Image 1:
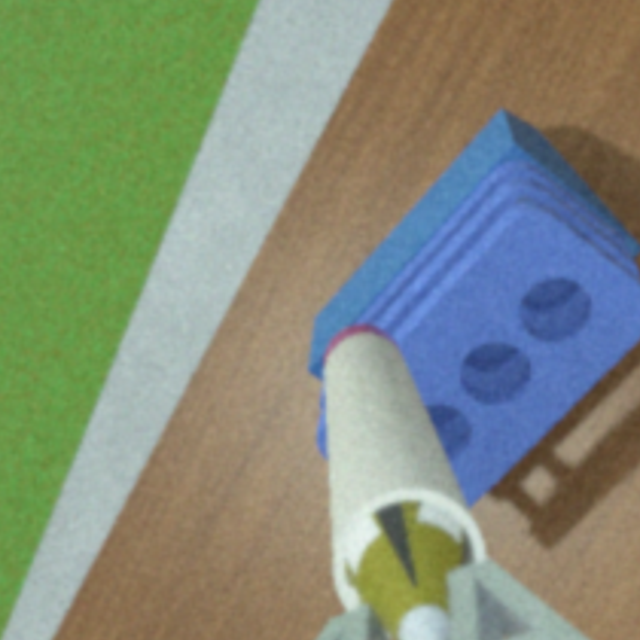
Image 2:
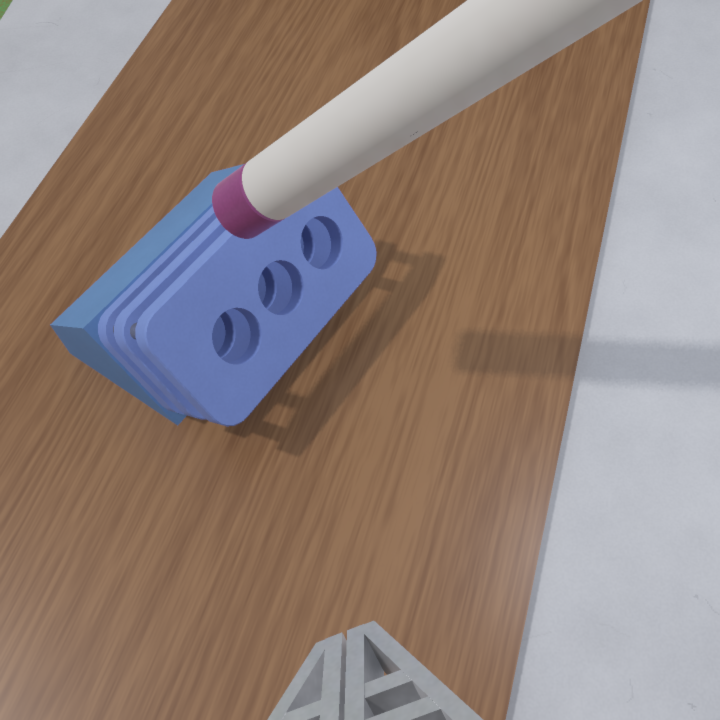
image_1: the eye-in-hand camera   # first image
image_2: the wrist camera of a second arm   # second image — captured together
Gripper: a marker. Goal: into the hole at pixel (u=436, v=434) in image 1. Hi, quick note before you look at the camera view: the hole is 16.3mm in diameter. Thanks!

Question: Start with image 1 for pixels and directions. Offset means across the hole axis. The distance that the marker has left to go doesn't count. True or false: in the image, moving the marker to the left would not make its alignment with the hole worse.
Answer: False
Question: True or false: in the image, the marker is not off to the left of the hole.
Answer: False
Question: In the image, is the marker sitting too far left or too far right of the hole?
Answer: Left
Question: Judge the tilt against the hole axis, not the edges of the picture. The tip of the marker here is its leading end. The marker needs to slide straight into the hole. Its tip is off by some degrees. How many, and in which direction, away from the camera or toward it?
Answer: 19 degrees, away from the camera.
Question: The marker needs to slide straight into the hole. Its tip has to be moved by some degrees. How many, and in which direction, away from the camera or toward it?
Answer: 19 degrees, toward the camera.
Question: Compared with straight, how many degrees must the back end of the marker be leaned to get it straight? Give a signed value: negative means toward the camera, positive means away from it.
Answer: +19°
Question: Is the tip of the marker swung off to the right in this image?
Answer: No.
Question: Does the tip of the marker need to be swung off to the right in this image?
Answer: Yes.
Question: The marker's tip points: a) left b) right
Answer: a
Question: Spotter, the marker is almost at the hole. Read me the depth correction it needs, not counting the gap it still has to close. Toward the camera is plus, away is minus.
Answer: -31.3 mm
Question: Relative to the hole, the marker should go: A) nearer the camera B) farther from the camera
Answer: B
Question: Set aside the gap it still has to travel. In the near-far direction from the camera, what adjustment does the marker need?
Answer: Move it farther from the camera.
